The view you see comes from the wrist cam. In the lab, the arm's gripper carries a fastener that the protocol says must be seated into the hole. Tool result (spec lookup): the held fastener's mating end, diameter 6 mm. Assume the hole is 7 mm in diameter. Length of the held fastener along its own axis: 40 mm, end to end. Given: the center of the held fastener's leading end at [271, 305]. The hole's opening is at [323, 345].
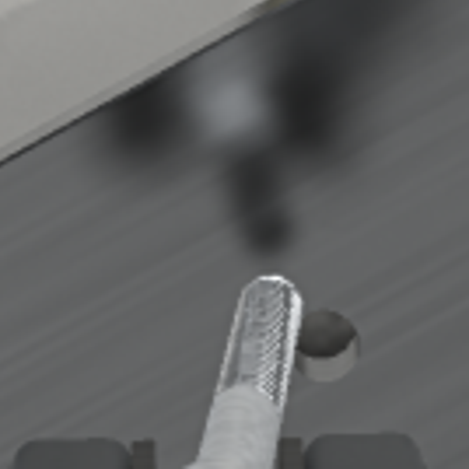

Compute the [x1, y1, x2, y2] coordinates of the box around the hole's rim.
[287, 310, 359, 381]

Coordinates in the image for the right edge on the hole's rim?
[359, 343]

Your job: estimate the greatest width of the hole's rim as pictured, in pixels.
72 px

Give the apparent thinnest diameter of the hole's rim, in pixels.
71 px

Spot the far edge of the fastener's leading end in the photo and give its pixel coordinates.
[273, 337]

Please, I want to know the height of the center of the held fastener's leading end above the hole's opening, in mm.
8.2 mm

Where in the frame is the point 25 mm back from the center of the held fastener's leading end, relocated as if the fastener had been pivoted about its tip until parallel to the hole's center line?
[278, 448]

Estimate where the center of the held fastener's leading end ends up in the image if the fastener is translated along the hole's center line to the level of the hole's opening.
[269, 267]

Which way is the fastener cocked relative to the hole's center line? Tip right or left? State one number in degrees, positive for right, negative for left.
7

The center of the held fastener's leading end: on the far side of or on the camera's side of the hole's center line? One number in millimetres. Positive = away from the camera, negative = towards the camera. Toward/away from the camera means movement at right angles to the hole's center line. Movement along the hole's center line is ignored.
-8.1

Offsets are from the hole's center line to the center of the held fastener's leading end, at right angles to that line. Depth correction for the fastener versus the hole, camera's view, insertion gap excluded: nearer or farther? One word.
farther

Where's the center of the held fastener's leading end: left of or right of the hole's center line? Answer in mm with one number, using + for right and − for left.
-4.6

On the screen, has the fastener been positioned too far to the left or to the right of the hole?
It has been positioned too far to the left.
